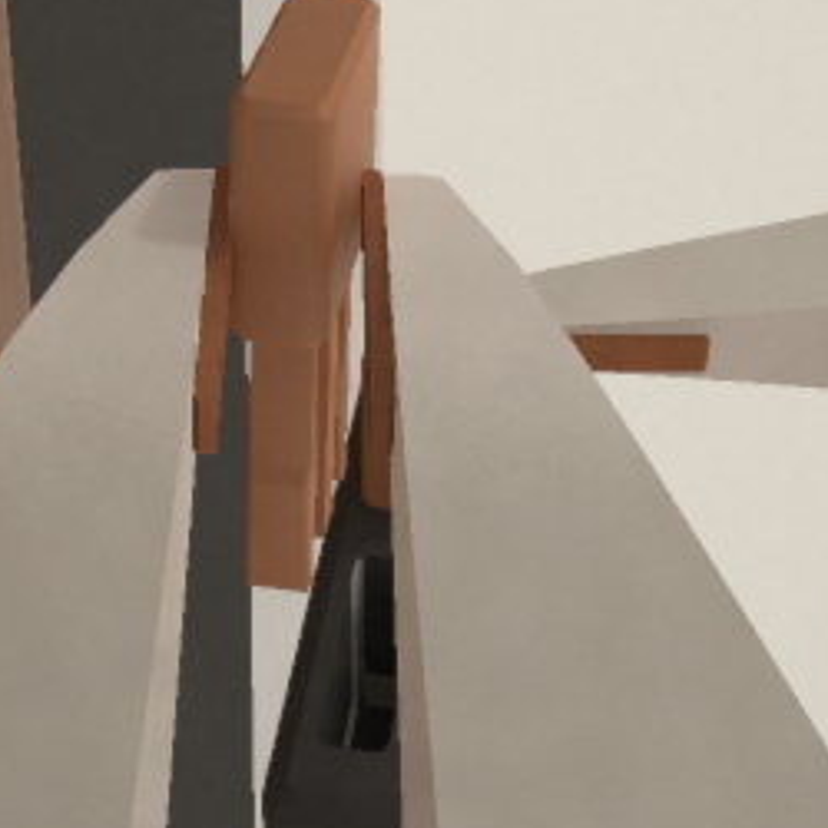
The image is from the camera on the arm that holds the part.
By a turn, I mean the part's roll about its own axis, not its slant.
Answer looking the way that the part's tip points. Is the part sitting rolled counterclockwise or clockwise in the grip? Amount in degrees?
clockwise, 10°
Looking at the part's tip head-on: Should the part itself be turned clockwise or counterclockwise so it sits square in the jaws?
clockwise
